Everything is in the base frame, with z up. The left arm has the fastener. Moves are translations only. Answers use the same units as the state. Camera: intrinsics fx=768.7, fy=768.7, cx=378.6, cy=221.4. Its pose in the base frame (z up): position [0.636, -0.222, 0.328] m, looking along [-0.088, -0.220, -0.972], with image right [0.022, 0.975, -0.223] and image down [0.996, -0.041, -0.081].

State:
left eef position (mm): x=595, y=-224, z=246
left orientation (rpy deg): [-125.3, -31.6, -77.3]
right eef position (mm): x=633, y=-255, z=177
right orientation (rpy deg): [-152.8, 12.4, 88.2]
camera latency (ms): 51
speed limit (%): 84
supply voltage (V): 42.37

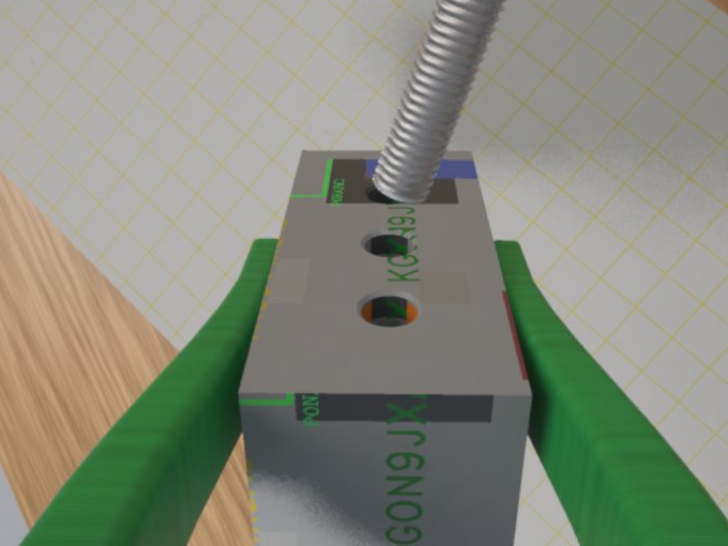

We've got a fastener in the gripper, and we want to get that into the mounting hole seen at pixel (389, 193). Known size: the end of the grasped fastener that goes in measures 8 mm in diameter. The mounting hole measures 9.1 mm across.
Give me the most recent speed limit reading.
84%
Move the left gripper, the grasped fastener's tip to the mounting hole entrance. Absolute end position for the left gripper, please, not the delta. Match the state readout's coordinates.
x=589, y=-237, z=191
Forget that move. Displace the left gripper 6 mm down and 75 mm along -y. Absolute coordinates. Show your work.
Now at x=595, y=-224, z=246
Move by x=0, y=-75, z=-6
x: 595 + 0 = 595
y: -224 - 75 = -299
z: 246 - 6 = 240
=> x=595, y=-299, z=240
